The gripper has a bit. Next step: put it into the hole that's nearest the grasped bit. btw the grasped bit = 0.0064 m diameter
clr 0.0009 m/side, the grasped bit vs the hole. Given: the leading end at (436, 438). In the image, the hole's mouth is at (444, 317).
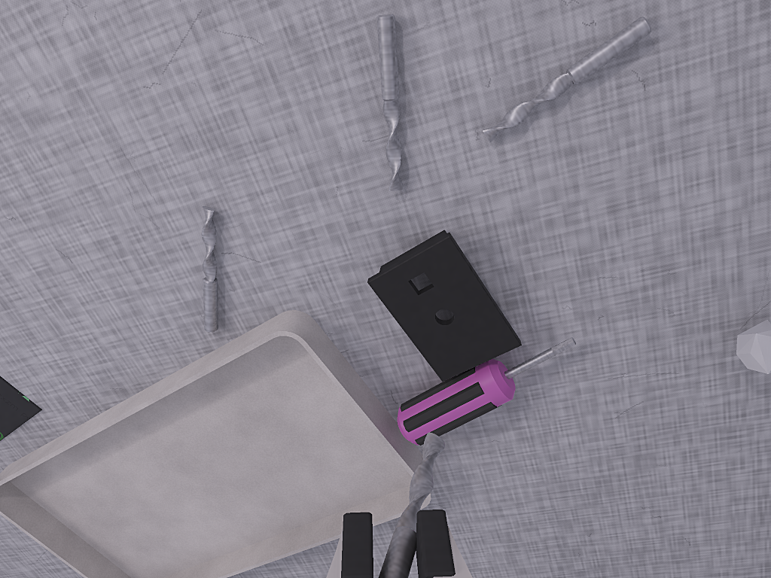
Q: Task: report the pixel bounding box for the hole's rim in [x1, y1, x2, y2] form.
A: [435, 309, 454, 325]
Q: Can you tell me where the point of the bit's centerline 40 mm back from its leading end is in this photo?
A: (400, 554)
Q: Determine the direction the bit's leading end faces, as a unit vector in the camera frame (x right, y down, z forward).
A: [0.29, -0.44, 0.85]
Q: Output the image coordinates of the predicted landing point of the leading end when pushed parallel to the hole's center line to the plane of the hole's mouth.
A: (438, 317)
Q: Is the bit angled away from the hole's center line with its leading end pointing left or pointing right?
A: right
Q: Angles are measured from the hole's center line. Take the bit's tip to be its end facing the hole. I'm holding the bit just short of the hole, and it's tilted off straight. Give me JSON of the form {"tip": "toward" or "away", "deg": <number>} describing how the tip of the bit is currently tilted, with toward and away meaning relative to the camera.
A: {"tip": "away", "deg": 2}
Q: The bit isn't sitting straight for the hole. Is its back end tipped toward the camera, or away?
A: Toward
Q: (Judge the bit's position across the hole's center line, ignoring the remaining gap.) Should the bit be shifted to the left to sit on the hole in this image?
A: No
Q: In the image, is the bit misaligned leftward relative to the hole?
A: Yes
